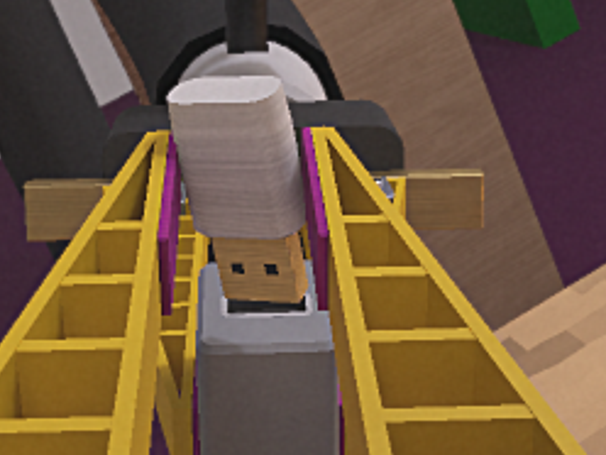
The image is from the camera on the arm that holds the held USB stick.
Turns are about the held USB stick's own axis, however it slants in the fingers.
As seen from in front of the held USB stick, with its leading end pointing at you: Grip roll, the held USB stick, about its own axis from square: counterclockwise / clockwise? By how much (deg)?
Counterclockwise, 22°

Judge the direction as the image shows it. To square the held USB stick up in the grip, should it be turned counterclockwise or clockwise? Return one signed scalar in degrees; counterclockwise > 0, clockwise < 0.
22
